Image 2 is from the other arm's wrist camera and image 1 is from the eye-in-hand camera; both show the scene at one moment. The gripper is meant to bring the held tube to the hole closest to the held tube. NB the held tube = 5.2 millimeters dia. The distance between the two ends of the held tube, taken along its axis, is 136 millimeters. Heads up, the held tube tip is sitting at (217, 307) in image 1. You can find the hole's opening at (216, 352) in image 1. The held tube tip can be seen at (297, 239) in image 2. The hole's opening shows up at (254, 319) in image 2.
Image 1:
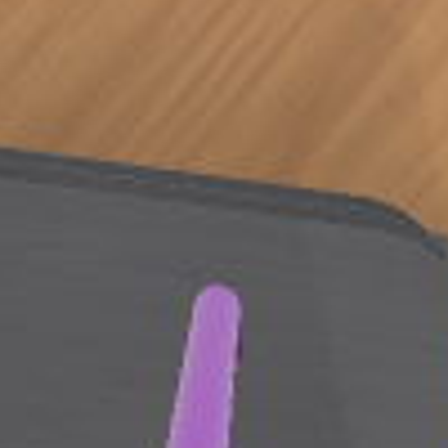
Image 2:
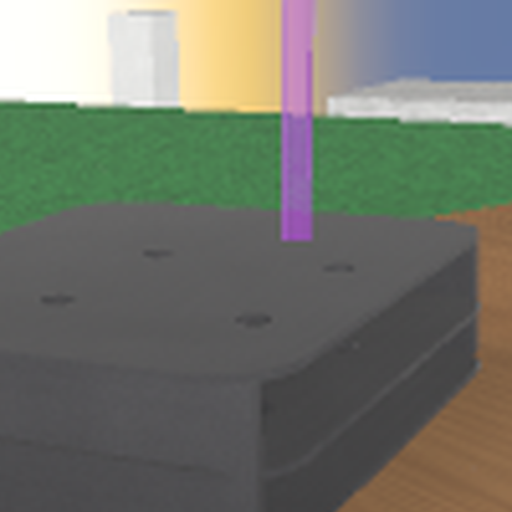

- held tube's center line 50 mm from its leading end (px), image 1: (204, 397)
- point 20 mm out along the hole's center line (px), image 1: (220, 388)
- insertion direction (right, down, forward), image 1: [0.00, 0.02, 1.00]
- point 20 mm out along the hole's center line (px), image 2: (250, 210)
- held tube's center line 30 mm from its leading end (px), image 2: (298, 67)
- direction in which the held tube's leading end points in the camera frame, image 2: [0.02, 0.99, 0.15]
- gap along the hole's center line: 15.0 mm
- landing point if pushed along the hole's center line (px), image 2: (299, 321)
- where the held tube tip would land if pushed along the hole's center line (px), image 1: (214, 284)

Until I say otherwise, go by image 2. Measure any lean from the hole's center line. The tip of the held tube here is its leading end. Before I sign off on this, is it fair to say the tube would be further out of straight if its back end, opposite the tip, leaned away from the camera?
Yes

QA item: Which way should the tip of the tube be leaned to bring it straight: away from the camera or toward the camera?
The tip should be leaned 2° away from the camera.

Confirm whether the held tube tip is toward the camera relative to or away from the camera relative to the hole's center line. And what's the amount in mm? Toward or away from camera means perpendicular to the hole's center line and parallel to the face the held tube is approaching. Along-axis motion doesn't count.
toward, 2.1 mm

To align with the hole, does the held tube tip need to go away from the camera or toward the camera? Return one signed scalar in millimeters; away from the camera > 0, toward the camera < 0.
2.1

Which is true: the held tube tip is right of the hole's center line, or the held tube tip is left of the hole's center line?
right
